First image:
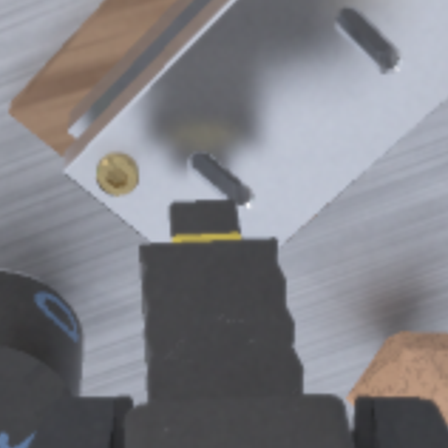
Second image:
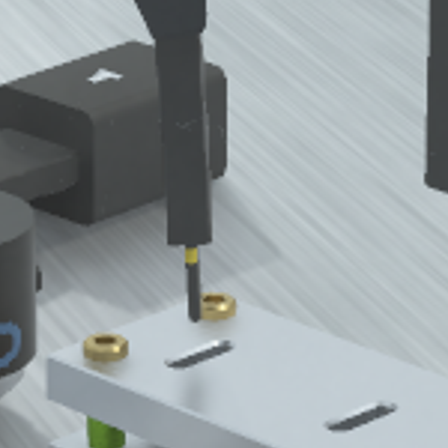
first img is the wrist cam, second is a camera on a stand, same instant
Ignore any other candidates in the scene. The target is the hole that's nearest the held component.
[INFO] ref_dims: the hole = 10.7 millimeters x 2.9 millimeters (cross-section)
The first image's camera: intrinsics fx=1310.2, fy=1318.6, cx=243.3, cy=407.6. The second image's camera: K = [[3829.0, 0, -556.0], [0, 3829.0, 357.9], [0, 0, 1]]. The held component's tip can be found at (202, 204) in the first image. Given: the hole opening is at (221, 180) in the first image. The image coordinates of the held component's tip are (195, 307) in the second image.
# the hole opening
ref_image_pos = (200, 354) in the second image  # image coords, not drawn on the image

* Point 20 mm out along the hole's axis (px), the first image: (226, 255)
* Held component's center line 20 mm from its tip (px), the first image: (213, 290)
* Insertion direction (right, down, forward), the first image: [-0.05, -0.61, 0.79]
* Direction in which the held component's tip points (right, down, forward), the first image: [-0.09, -0.65, 0.75]
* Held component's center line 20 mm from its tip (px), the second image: (186, 168)
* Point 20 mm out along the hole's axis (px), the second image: (200, 212)
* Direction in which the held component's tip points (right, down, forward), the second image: [0.14, 0.90, 0.42]
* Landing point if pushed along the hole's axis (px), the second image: (195, 345)
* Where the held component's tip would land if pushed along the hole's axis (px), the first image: (201, 185)
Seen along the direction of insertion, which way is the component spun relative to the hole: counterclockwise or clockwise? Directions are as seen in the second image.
It's spun counterclockwise.
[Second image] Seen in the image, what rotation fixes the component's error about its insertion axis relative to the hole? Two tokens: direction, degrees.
clockwise 44.5
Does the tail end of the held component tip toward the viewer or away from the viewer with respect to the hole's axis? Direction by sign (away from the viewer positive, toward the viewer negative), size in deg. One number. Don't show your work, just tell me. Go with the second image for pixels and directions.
-2.6
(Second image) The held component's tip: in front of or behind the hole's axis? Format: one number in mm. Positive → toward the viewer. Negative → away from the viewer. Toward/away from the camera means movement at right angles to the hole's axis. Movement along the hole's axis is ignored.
-3
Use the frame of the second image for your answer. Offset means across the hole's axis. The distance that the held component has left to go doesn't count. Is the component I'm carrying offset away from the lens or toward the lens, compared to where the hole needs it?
It's offset away from the lens.
